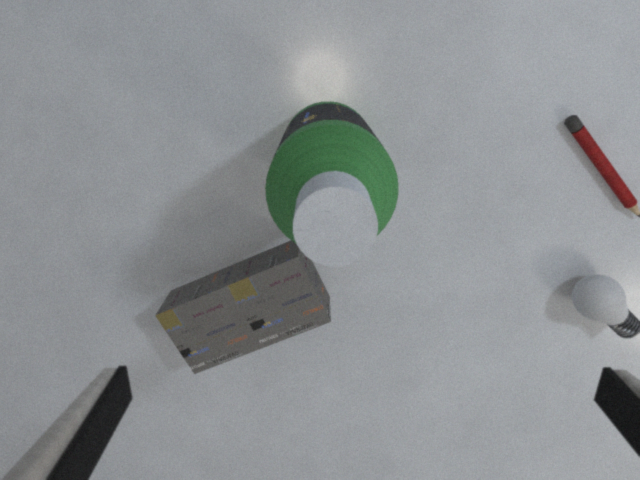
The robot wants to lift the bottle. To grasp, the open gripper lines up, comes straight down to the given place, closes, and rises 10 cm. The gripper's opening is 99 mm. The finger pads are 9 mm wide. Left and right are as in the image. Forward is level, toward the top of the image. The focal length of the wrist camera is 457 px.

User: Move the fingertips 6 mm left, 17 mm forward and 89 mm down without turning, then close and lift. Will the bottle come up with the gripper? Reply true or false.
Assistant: true
